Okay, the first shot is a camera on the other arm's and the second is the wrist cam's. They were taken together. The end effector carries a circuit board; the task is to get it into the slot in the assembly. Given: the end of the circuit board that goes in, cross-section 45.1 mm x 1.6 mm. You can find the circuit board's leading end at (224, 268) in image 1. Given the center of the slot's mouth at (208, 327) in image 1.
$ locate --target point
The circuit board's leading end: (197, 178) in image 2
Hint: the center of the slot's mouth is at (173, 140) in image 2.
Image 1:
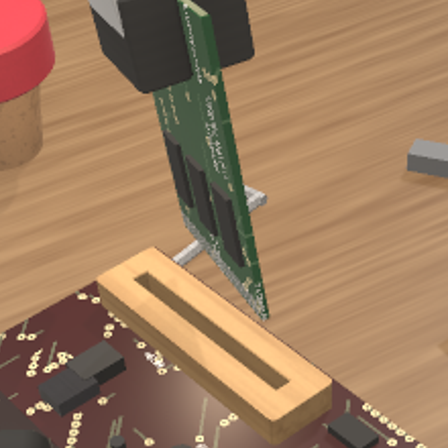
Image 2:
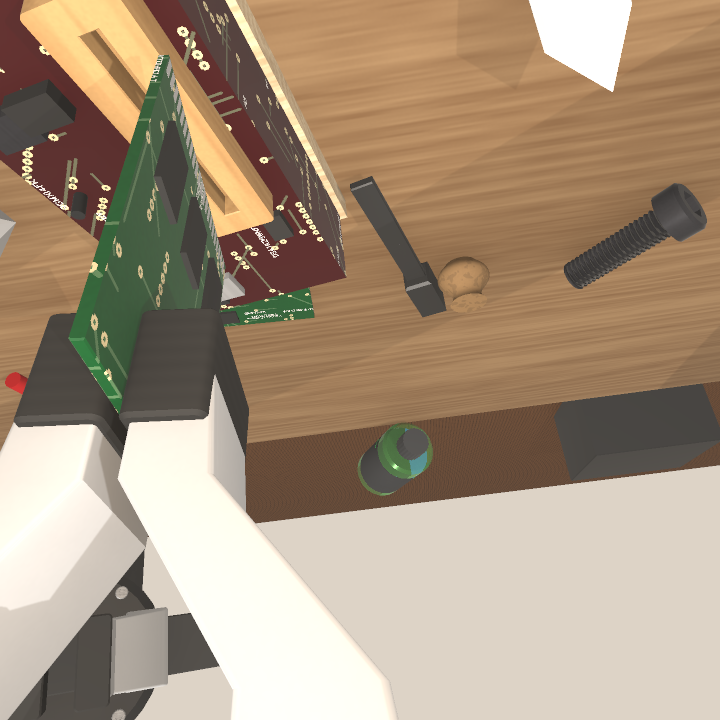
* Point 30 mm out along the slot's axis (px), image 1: (193, 205)
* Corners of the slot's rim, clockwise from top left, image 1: (133, 278), (147, 271), (289, 380), (276, 389)
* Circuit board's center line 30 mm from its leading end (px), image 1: (192, 125)
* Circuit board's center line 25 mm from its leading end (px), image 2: (179, 276)
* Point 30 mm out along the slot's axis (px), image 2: (166, 266)
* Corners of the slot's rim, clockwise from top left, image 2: (79, 37), (98, 30), (239, 211), (224, 215)
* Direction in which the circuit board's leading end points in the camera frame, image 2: [-0.05, -0.81, 0.59]
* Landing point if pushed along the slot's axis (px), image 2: (199, 131)
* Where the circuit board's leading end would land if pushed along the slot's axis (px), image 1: (228, 314)
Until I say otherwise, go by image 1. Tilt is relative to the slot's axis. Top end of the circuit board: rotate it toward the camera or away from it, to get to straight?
Toward
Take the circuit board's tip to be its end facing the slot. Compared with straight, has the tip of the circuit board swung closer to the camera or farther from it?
closer
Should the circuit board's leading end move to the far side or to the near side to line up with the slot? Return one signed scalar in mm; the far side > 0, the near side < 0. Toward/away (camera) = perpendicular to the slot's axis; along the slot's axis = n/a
-3.3
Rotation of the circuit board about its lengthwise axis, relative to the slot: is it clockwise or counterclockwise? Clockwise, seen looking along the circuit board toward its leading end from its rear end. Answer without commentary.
Clockwise
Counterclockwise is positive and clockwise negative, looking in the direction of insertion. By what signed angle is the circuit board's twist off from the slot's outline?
-17.7°
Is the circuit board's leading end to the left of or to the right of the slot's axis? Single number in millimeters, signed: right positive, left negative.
4.6
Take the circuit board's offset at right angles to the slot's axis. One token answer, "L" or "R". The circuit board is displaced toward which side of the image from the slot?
R
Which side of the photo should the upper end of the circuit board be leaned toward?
The right.
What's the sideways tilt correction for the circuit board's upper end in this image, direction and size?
Right, 6.0°
